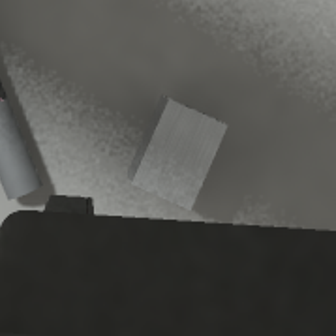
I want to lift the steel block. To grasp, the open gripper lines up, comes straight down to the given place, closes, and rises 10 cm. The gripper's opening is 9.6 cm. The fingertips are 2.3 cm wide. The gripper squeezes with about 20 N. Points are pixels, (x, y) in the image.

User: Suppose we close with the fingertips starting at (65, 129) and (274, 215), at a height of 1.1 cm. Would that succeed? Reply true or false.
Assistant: true
